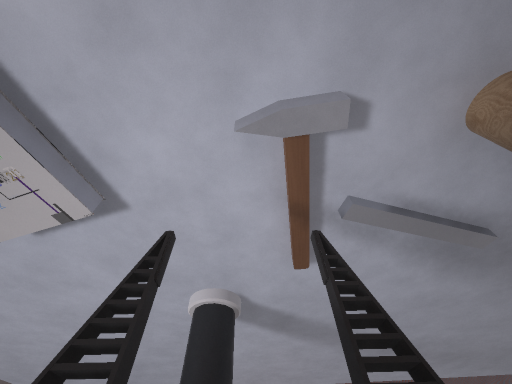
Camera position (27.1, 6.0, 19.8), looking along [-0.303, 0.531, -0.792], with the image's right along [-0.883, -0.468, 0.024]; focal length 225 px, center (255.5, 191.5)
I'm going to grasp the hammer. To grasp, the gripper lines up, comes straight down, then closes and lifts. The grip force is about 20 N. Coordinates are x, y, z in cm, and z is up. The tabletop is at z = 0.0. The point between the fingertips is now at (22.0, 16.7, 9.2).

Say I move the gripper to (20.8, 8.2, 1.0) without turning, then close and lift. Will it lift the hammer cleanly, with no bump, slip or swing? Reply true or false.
false

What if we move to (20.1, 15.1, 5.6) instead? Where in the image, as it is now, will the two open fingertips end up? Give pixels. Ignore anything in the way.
(215, 195) and (331, 195)

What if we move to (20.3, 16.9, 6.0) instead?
(206, 213) and (318, 212)
